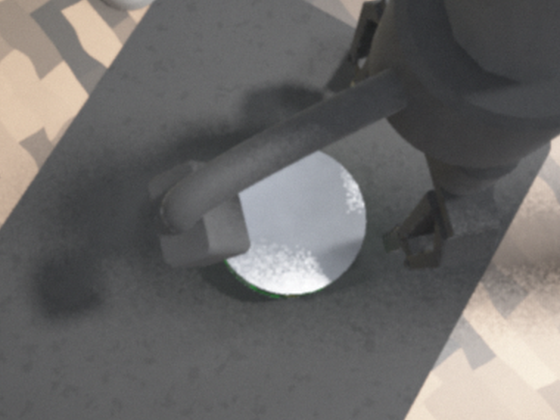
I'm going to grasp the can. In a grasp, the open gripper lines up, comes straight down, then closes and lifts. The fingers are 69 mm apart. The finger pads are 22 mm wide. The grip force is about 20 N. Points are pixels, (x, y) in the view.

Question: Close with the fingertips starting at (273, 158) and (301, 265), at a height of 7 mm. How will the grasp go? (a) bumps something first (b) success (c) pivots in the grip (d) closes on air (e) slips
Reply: a
